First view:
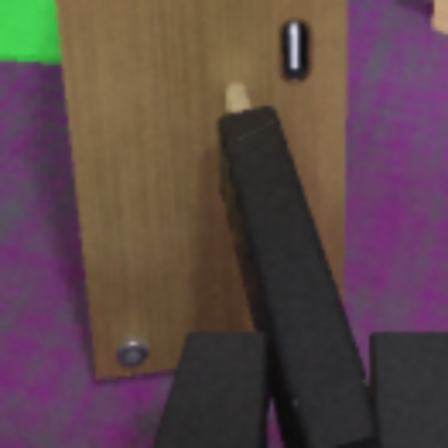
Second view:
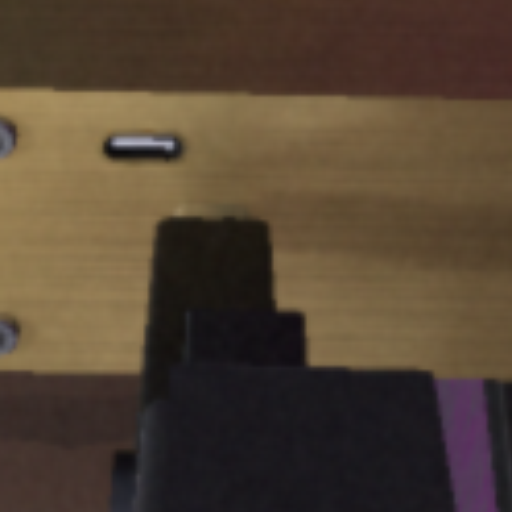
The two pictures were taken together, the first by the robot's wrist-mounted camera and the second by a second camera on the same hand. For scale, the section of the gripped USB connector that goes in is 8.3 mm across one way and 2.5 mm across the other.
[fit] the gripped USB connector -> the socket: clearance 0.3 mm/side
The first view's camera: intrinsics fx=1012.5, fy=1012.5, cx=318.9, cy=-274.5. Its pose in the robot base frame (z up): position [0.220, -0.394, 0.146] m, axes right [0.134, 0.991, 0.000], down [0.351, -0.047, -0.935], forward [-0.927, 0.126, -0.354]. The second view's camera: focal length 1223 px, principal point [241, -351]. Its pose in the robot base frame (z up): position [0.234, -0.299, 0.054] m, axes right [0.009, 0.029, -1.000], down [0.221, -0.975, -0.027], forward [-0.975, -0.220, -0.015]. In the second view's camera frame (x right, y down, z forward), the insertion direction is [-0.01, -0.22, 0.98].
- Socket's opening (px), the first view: [295, 51]
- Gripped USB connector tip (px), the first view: [235, 107]
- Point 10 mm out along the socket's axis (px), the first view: [304, 105]
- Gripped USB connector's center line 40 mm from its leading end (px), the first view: [319, 395]
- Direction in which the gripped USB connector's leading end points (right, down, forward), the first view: [-0.27, -0.35, 0.90]
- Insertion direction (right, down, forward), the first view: [-0.13, -0.35, 0.93]
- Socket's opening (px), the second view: [143, 147]
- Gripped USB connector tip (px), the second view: [212, 214]
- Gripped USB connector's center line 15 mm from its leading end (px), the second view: [211, 295]
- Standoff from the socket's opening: 0 mm
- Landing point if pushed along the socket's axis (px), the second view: [212, 212]
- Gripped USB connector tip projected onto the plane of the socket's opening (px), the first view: [235, 106]
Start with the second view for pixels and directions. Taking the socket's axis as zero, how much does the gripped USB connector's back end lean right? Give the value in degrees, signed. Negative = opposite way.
0
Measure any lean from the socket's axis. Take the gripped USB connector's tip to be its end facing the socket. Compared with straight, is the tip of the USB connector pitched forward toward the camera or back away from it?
The tip is pitched back away from the camera.
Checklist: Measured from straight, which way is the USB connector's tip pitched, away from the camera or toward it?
The tip is pitched 8° away from the camera.
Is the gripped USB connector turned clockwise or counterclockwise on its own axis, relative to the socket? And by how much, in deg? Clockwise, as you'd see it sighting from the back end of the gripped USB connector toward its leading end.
0°
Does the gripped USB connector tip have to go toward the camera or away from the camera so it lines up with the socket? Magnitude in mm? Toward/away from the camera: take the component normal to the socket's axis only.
Toward, 8 mm
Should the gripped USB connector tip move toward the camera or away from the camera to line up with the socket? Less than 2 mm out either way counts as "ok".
Toward
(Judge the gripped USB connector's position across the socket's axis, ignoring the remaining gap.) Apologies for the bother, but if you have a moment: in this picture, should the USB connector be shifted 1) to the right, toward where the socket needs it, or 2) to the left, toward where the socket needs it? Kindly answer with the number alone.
2
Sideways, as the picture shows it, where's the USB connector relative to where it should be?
Too far right
